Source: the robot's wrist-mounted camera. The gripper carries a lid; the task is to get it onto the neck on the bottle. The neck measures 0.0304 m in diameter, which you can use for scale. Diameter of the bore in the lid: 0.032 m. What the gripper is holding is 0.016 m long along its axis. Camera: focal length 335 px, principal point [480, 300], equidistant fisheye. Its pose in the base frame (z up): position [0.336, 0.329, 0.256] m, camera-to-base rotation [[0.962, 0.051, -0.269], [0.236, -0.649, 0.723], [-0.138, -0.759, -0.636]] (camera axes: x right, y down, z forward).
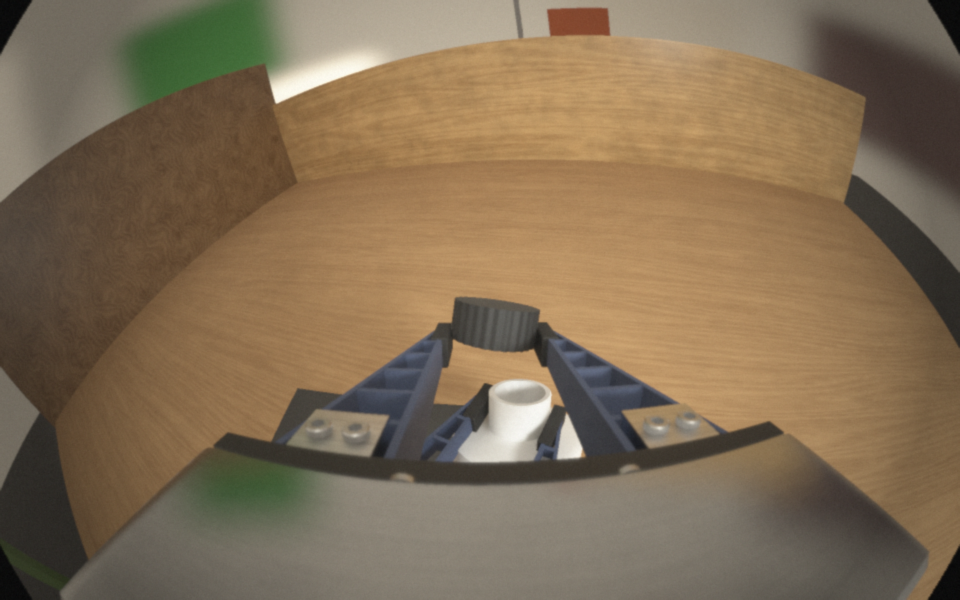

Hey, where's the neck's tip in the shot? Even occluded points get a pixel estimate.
[520, 391]
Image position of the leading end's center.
[492, 340]
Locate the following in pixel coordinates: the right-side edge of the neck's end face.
[549, 391]
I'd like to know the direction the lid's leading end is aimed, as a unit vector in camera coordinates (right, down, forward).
[-0.14, 0.99, 0.10]
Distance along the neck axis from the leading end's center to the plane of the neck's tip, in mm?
29.1 mm
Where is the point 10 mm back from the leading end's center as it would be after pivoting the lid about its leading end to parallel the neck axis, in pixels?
[492, 318]
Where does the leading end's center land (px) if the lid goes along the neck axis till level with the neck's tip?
[491, 400]
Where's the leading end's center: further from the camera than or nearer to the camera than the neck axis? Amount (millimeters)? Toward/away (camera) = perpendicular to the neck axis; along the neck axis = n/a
9.5 mm nearer
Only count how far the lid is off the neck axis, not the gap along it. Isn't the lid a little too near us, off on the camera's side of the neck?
Yes
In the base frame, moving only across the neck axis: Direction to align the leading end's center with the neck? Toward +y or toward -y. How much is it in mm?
10.3 mm +y
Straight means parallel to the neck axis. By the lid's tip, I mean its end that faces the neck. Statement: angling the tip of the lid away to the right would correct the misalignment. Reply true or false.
true
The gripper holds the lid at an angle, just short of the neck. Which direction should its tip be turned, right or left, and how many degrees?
Right, 8 degrees
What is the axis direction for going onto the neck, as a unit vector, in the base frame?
[0.00, -0.50, -0.87]
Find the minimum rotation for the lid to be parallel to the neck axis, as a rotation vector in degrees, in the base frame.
[7, -5, 3]
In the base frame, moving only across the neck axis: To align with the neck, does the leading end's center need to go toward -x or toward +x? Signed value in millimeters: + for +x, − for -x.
+11.3
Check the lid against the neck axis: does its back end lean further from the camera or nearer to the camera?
Further
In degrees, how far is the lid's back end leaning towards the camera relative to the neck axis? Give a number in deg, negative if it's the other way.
-6
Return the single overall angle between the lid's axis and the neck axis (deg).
10
